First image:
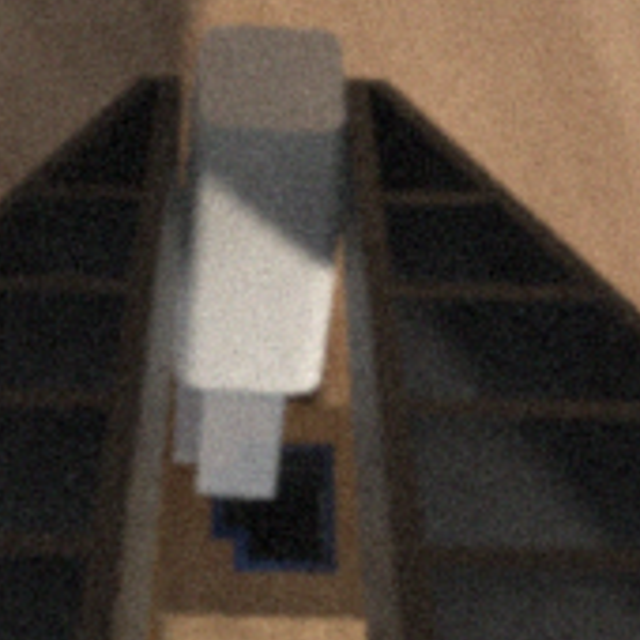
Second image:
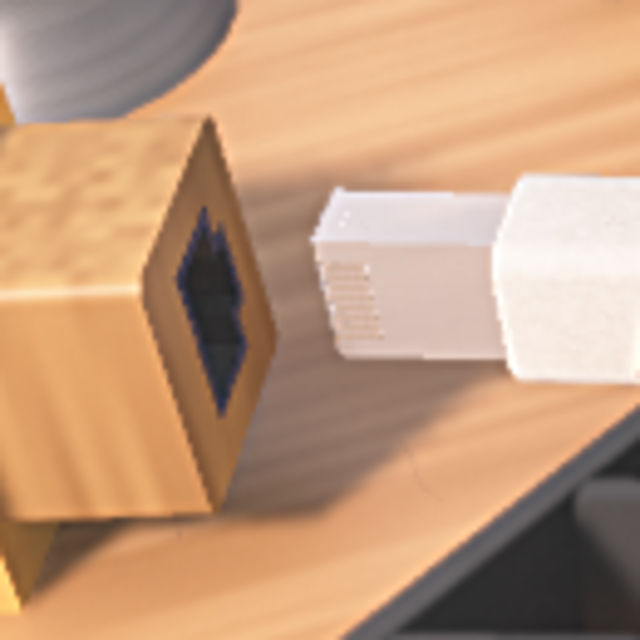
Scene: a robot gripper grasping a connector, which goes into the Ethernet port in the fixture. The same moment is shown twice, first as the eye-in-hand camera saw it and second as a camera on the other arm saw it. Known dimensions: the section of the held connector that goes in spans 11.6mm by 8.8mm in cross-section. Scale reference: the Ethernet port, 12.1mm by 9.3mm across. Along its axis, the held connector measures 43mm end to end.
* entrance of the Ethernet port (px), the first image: (285, 505)
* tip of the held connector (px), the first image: (235, 444)
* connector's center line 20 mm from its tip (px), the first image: (251, 291)
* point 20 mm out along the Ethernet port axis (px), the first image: (289, 369)
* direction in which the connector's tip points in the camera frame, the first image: [-0.03, 0.75, 0.66]
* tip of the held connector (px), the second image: (335, 273)
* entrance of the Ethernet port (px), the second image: (212, 313)
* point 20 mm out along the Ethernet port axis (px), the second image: (459, 302)
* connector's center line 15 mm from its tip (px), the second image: (518, 278)
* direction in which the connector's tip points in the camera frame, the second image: [-0.99, -0.03, 0.13]
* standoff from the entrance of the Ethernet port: 9.0 mm
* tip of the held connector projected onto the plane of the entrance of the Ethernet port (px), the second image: (226, 278)
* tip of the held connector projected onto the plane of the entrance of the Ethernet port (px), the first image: (235, 503)
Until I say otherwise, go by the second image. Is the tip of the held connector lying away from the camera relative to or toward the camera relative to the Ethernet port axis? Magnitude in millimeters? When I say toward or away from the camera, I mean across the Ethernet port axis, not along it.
3.7 mm away
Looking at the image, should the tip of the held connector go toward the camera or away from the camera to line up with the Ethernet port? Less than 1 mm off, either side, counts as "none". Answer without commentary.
toward
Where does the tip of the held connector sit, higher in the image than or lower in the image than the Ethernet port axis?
higher
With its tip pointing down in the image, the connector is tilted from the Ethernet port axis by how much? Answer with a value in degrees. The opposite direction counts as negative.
-4
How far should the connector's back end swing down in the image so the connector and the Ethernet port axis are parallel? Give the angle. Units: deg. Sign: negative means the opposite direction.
-4
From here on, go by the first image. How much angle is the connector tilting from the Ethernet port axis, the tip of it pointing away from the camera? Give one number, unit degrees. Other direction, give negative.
-2
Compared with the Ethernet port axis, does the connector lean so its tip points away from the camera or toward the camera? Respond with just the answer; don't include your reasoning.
toward
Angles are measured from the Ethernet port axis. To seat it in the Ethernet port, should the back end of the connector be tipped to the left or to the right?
left
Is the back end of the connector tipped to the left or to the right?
right
